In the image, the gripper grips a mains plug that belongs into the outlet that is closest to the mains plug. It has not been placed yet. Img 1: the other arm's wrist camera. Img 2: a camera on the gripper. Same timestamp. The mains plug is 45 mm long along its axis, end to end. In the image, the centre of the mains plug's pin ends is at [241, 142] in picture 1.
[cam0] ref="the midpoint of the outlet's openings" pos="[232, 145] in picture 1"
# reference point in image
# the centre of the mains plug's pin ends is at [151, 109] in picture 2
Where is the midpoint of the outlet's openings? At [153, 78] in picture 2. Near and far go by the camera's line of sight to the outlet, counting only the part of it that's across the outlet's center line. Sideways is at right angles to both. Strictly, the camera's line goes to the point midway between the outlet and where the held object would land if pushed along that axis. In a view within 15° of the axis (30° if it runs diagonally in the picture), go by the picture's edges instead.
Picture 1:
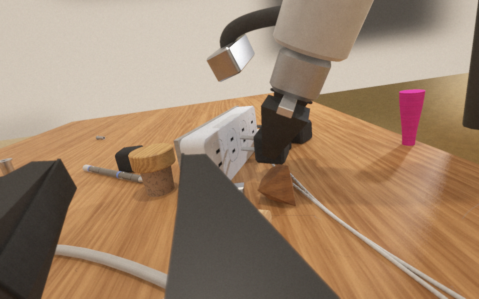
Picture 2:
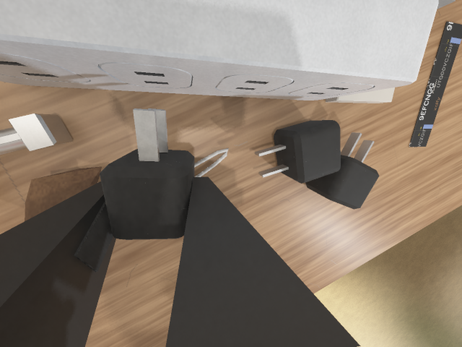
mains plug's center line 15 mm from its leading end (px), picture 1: [255, 143]
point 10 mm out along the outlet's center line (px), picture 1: [242, 144]
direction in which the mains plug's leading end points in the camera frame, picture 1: [-0.93, -0.07, 0.36]
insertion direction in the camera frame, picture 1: [-0.94, 0.02, 0.35]
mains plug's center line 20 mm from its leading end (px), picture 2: [156, 163]
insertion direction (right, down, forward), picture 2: [0.02, -0.96, -0.29]
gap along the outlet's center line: 10.0 mm
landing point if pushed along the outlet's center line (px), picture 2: [147, 76]
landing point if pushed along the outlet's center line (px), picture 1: [232, 143]

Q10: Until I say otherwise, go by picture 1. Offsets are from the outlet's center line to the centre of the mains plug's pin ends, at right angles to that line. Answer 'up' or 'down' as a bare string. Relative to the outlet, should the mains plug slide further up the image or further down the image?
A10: down

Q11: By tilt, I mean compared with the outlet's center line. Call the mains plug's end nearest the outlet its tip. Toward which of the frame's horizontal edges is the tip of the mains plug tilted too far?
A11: Toward the top edge

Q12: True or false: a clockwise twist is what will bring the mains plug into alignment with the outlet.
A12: True

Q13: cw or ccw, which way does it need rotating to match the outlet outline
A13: cw

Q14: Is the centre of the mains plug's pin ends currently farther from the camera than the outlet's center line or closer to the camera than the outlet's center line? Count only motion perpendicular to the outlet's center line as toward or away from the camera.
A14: closer

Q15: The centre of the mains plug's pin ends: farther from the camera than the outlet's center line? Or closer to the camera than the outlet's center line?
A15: closer

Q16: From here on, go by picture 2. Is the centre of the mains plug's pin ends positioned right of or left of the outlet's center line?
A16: left

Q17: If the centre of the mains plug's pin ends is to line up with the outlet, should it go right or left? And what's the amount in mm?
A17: 1.9 mm right
